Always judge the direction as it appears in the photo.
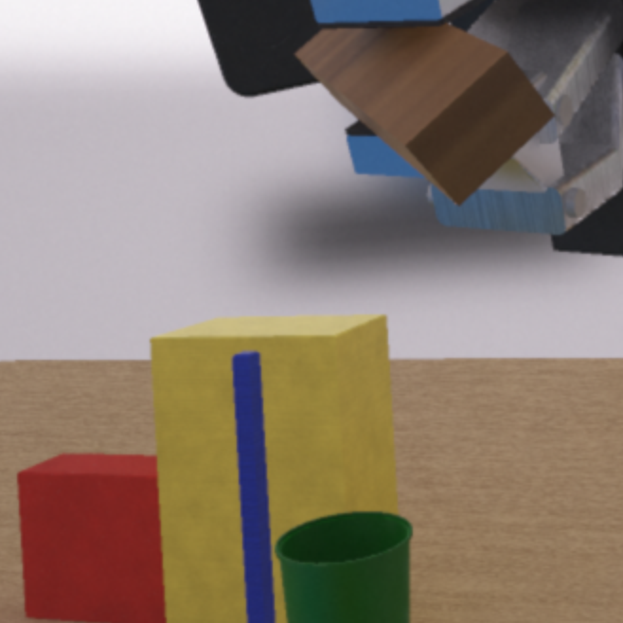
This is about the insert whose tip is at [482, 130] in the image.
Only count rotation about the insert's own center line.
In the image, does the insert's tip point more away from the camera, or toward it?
Toward
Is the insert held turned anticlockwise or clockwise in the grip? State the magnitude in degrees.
Anticlockwise, 26.6 deg
